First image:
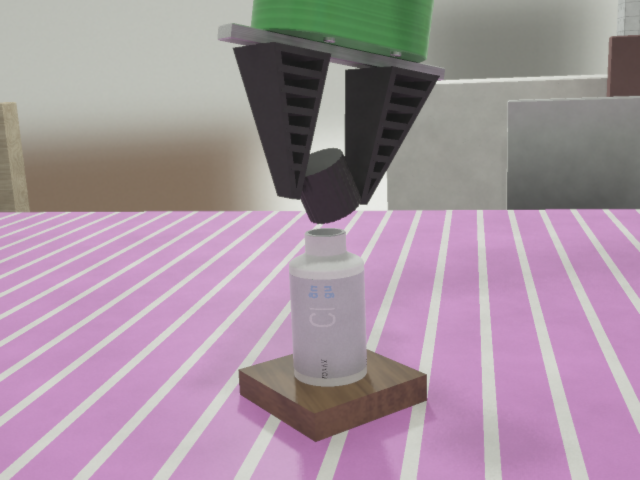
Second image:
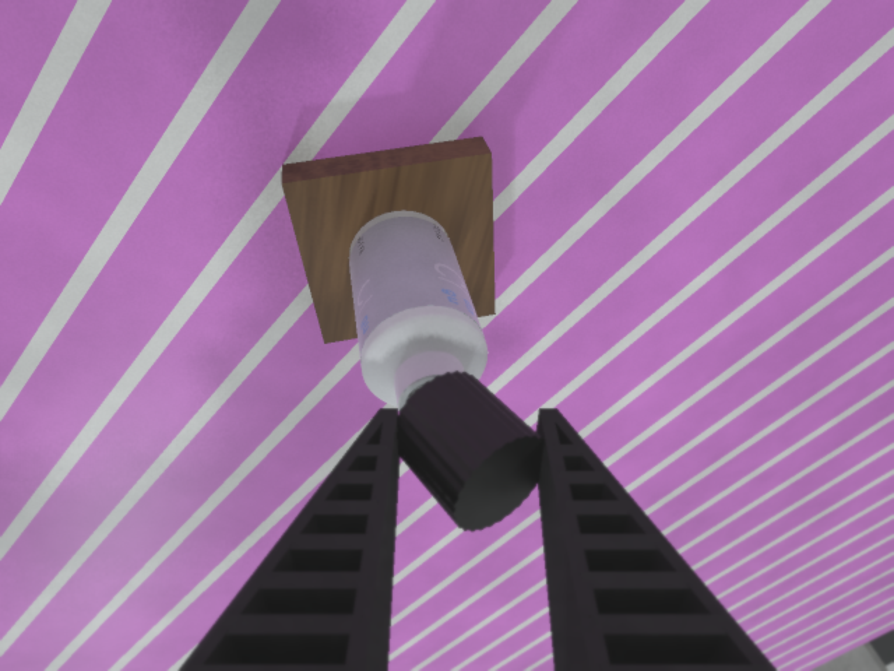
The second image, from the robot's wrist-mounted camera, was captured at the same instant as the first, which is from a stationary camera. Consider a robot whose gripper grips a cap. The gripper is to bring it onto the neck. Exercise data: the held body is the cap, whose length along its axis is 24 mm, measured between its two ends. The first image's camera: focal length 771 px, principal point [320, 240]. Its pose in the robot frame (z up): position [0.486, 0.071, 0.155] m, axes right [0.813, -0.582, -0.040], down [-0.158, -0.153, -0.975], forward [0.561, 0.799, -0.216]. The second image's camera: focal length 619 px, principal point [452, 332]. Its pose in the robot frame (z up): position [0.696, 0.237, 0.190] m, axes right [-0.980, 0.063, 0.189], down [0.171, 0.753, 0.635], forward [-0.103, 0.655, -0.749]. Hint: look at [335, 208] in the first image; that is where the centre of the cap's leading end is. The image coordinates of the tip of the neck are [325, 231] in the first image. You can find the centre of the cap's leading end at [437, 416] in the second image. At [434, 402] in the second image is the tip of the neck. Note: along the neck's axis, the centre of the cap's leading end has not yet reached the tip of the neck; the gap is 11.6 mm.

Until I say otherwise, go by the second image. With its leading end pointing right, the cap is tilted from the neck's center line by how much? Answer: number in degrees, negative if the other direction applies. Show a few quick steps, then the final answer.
Leading end at [437, 416]
20 mm back along its center line: [490, 471]
If it were straight, that would be at [454, 487]
The difference has a component of 39.4 px right
At about 4.75 px/mm, that's 39.4 / 4.75 = 8.3 mm
Its back end leans asin(8.3 / 20) = 25° that way, so its leading end points left
Answer: -25
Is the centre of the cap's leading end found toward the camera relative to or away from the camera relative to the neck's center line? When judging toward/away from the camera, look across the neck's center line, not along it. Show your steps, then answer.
The second image: leading end at [437, 416], neck at [434, 402]
The first image: leading end at [335, 208], neck at [325, 231]
Let g be the gap along the axis, d the offset away from the second image's camera, and s the offset to the right in the second image
s ≈ -0.1 mm
In the second image it looks 3.3 mm out along the axis: 0.74 g + 0.68 d = 3.3
In the first image it looks 10.2 mm out along the axis: 0.98 g + 0.16 d - 0.13 s = 10.2
Solving: g = 11.7 mm, d = -7.9 mm
Answer: Toward
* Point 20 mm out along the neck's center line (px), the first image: [323, 188]
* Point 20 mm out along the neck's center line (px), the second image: [449, 464]
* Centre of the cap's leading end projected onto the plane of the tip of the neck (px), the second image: [429, 381]
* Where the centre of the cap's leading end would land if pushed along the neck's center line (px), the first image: [336, 234]
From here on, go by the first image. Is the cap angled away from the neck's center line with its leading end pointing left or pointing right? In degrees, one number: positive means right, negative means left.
19
